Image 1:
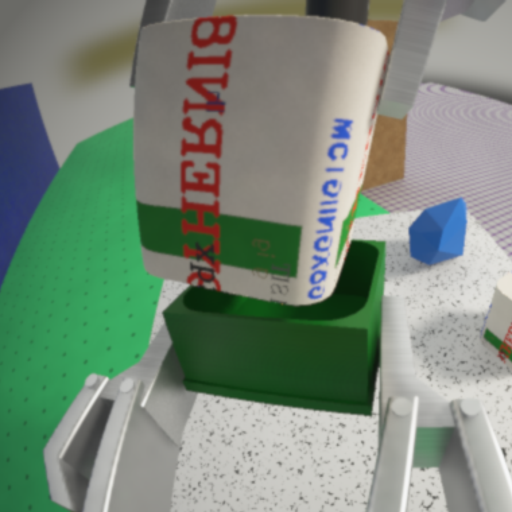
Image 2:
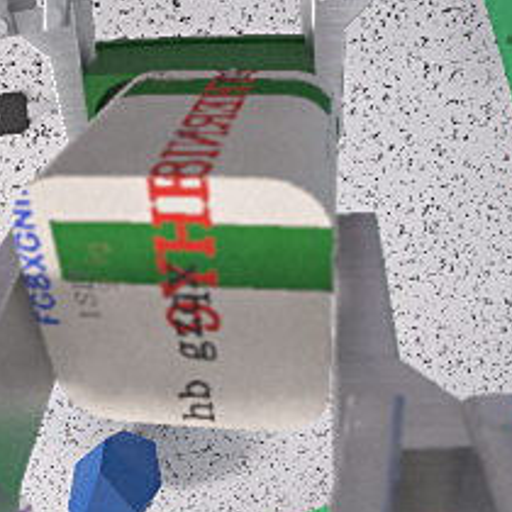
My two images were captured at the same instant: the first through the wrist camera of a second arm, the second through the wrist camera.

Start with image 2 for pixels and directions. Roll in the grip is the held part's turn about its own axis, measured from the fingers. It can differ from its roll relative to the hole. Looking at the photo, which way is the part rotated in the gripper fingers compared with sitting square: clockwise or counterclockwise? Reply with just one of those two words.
clockwise

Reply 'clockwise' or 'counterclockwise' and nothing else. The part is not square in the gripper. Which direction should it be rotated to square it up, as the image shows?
counterclockwise

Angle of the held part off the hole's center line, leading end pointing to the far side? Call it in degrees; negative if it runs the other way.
2

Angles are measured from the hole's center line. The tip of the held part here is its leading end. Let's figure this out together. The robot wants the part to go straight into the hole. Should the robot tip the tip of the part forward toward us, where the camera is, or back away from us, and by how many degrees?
Forward toward us, 2 degrees.

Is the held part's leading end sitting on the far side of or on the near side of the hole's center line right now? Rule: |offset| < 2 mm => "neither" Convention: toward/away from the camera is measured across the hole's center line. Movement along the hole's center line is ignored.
Near side

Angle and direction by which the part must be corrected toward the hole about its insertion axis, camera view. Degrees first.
2° clockwise

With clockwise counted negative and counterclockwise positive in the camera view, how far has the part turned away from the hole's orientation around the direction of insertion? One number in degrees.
+2°

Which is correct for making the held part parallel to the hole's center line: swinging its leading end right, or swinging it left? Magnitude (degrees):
Left, 11°
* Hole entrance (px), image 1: (287, 269)
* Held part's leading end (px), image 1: (255, 243)
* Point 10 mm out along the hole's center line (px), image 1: (284, 238)
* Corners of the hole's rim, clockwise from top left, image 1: (168, 309), (245, 238), (381, 241), (362, 324)
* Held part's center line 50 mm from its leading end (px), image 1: (274, 63)
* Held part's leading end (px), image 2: (229, 173)
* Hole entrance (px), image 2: (202, 174)
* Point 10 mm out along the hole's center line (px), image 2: (201, 193)
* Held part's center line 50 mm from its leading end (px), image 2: (183, 295)
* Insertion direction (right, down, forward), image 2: [-0.17, -0.58, 0.79]
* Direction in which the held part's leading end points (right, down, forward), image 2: [0.01, -0.55, 0.84]
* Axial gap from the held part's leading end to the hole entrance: 10.5 mm
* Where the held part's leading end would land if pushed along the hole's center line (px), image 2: (228, 155)
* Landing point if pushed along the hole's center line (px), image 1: (260, 275)
